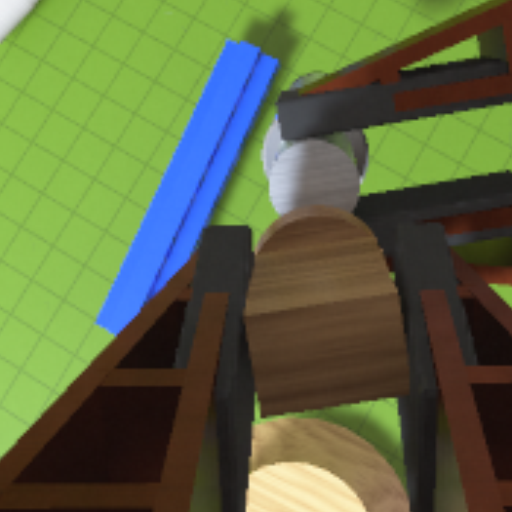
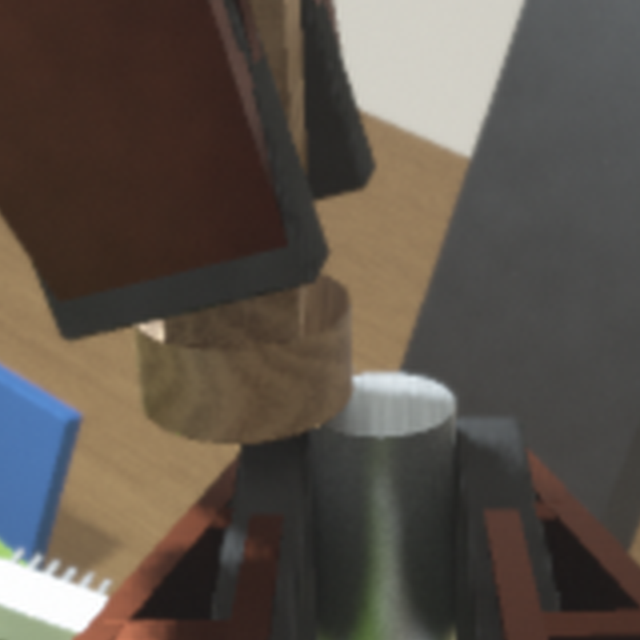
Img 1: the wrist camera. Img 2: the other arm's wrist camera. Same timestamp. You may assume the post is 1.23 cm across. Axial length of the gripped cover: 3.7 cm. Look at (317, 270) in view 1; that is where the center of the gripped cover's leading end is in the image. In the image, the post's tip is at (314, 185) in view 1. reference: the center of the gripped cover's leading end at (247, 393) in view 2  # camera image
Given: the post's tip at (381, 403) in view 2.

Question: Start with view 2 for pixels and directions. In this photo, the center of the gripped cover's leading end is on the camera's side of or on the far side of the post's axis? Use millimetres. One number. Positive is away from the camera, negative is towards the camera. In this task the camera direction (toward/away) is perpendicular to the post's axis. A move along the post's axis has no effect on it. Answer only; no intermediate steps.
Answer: 2.1

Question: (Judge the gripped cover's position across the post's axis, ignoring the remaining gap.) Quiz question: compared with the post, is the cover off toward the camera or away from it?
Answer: Away from it

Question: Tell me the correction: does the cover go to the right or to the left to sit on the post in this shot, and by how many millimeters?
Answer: To the right, 11.3 millimeters

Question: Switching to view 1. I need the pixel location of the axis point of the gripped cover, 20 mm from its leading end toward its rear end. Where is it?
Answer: (323, 310)

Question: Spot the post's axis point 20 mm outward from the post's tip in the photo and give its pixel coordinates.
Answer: (312, 212)

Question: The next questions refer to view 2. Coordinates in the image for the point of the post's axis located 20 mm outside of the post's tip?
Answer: (377, 175)

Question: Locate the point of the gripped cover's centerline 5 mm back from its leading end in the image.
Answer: (244, 340)

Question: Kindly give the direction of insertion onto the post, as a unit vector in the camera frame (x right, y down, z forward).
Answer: [0.02, 0.95, 0.32]

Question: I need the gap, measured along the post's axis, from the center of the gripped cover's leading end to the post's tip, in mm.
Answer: 0.5

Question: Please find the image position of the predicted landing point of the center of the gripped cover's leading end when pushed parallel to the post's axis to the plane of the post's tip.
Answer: (247, 398)

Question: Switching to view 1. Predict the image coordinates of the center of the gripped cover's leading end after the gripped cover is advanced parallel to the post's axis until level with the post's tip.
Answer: (317, 270)
